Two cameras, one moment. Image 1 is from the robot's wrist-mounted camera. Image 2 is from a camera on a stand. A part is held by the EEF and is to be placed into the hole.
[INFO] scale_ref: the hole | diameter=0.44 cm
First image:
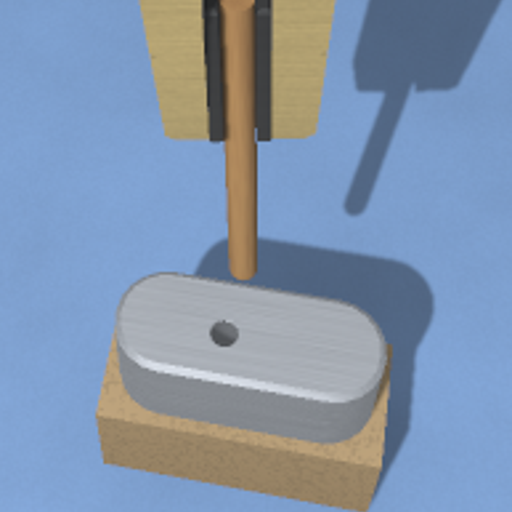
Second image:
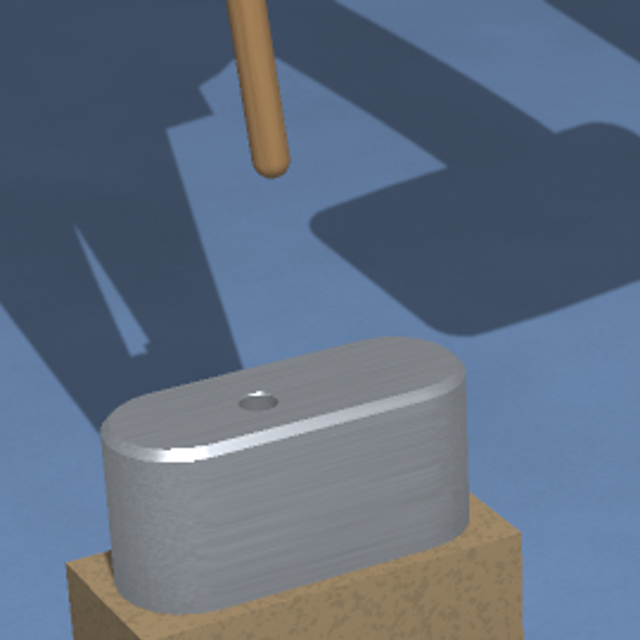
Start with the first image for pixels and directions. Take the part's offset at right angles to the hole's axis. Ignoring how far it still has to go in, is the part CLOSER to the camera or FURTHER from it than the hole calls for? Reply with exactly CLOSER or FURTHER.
CLOSER
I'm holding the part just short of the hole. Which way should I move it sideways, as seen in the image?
Left.
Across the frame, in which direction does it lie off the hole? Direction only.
right
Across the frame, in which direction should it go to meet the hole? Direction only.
left
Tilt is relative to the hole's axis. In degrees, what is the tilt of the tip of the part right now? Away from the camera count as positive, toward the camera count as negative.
-6.3°
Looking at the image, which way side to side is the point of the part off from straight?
Right
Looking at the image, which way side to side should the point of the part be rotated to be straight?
Left
